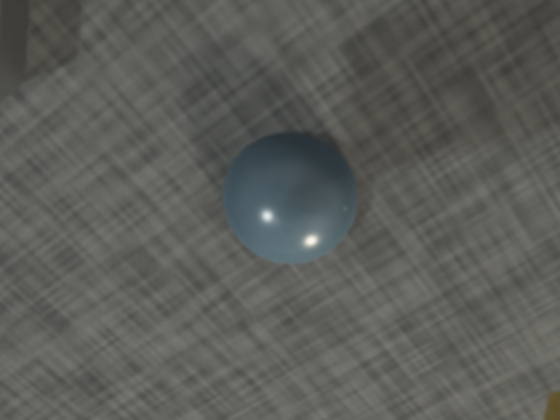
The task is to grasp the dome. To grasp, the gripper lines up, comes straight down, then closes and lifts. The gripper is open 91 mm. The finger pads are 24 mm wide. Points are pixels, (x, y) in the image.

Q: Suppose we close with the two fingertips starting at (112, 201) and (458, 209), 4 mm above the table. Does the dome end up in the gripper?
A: Yes
